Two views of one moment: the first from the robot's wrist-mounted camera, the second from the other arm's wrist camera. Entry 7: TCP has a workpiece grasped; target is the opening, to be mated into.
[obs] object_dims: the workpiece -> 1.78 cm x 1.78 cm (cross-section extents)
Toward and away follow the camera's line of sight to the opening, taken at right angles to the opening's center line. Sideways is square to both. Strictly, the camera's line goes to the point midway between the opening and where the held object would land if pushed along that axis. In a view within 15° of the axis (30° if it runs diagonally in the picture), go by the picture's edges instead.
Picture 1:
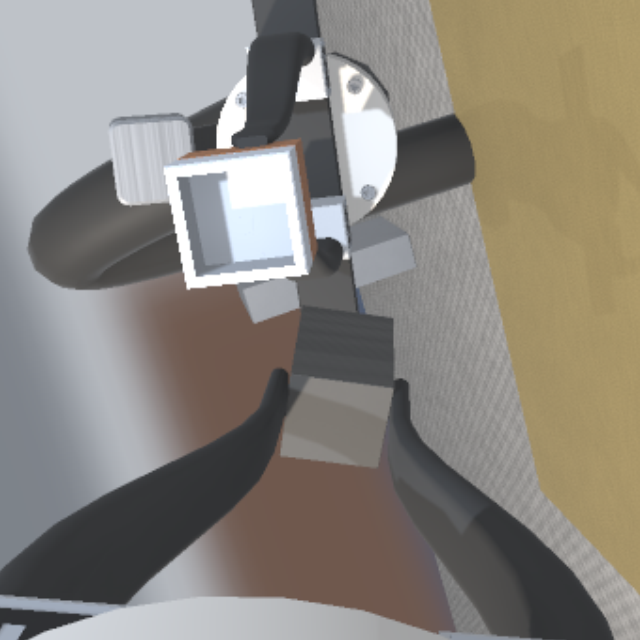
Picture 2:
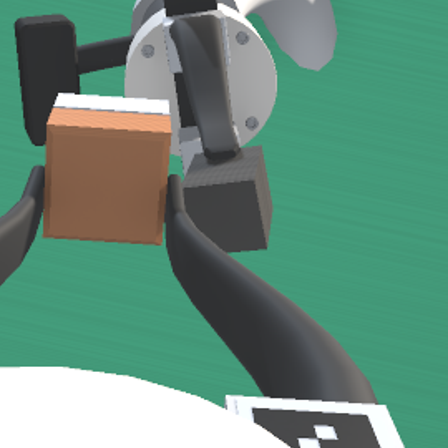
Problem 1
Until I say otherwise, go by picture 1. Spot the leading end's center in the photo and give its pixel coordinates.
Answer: (341, 349)
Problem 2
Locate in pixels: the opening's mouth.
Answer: (236, 222)
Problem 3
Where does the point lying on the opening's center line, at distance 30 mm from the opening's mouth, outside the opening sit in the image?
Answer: (205, 259)
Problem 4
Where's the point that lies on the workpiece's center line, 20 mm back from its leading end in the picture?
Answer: (336, 409)
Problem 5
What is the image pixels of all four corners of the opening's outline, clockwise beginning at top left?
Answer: (176, 177), (279, 164), (295, 265), (195, 277)
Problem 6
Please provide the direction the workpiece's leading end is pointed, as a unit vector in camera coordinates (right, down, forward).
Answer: [0.00, -0.48, 0.88]
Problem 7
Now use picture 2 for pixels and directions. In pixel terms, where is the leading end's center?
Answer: (223, 219)
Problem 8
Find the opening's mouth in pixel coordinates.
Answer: (110, 147)
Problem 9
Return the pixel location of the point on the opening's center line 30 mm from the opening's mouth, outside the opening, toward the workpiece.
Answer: (115, 108)
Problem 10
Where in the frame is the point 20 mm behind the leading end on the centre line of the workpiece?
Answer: (232, 186)
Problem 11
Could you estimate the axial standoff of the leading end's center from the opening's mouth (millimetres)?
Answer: 2.3 mm
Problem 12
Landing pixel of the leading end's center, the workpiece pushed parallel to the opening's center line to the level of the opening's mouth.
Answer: (224, 223)
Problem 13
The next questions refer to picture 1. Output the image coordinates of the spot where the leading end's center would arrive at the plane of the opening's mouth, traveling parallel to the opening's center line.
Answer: (342, 345)
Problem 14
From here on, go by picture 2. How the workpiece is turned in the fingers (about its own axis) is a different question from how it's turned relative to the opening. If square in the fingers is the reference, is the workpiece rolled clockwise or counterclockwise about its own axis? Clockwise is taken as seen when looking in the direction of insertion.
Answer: Clockwise
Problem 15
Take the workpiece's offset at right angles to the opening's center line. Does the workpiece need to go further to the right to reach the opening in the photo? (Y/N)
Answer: N
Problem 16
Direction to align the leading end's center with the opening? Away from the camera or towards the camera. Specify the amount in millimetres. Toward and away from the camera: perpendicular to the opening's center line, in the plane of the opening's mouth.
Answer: Towards, 20.6 mm
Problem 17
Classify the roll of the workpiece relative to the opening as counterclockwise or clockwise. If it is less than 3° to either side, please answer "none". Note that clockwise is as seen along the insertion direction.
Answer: Clockwise
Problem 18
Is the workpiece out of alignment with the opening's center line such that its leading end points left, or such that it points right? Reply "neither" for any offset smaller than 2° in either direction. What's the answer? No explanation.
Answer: Left
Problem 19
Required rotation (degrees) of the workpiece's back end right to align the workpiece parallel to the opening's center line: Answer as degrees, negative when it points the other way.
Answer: -12
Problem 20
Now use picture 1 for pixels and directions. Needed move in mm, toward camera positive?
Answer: 15.5 mm
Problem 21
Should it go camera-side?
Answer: Yes.
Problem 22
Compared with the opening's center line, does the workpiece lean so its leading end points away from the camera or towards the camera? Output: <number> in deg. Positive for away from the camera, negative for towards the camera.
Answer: -11
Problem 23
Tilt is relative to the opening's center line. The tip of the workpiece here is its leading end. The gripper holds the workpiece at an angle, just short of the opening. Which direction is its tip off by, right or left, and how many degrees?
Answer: Left, 5 degrees
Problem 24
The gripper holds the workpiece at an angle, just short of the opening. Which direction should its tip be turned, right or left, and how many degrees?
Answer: Right, 5 degrees
